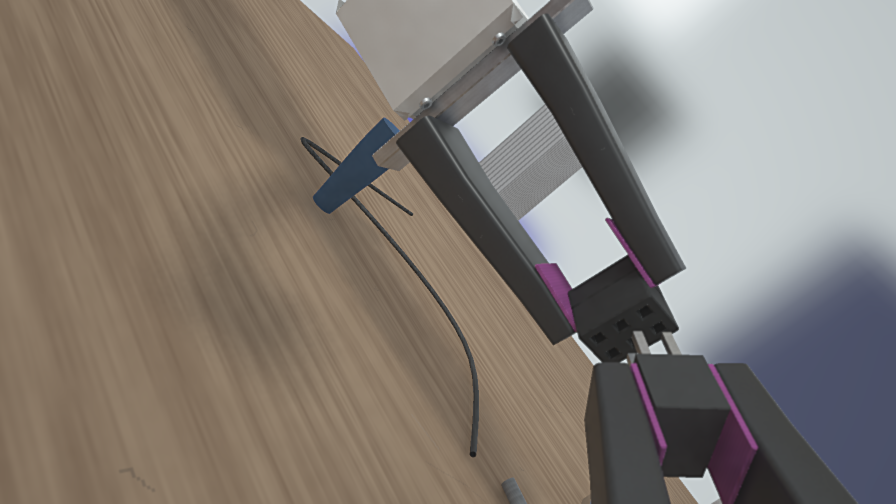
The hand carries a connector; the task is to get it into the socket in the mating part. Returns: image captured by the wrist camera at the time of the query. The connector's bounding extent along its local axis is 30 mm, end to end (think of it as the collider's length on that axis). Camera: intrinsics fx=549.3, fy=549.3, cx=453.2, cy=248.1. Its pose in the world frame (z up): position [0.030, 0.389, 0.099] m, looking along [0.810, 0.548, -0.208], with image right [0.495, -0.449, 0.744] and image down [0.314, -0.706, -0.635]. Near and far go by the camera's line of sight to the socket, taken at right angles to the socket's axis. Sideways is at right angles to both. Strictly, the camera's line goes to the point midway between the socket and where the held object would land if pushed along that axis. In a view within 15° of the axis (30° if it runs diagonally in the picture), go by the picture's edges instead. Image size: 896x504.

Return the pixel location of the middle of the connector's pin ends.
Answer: (645, 357)

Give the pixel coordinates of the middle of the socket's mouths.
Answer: (628, 334)

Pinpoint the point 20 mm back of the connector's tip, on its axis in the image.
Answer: (667, 411)

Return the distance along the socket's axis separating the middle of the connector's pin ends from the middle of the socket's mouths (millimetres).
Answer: 12

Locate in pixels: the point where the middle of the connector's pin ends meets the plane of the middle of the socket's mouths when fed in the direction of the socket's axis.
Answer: (635, 329)

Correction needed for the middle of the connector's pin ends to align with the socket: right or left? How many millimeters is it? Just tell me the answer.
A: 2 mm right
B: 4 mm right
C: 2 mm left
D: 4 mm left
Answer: C

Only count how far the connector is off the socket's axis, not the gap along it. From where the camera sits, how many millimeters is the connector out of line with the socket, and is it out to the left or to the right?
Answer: 2 mm, to the right

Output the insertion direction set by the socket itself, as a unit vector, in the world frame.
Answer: [0.53, 0.83, 0.18]

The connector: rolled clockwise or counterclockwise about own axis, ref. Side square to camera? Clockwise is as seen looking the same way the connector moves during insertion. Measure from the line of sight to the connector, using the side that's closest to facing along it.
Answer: clockwise

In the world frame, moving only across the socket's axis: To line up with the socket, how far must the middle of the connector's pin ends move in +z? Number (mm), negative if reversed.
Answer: -2

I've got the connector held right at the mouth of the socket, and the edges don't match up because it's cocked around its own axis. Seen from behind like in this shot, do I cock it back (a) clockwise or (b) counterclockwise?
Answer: a

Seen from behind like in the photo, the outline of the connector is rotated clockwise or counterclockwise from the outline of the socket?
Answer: counterclockwise

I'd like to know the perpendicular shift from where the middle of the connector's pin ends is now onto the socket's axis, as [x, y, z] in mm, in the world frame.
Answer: [0.4, 0.3, -2.3]

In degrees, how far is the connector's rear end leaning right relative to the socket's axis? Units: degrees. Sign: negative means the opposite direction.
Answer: +0.8
